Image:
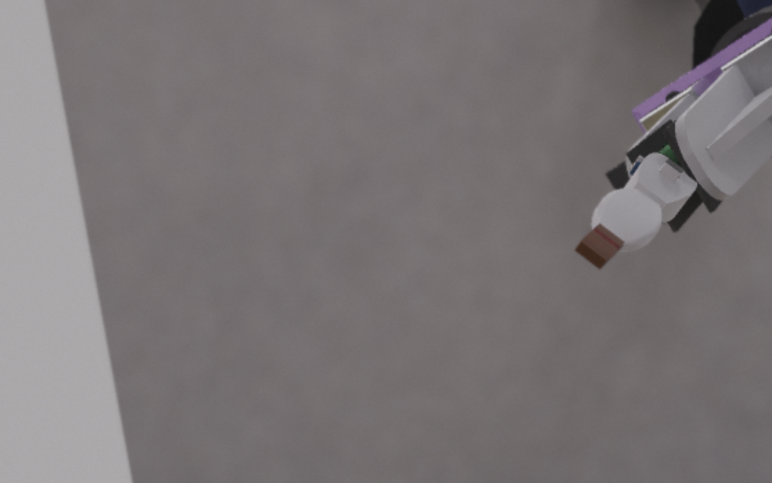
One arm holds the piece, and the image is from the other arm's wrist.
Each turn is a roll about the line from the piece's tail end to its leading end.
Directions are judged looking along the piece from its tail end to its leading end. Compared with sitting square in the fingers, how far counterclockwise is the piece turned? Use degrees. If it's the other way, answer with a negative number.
-22.9
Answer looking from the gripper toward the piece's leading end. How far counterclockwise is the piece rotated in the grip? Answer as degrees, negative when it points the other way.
-22.9
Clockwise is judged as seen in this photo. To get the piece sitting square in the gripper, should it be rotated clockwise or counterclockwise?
Clockwise
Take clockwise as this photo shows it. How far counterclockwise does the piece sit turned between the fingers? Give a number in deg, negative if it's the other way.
22.9
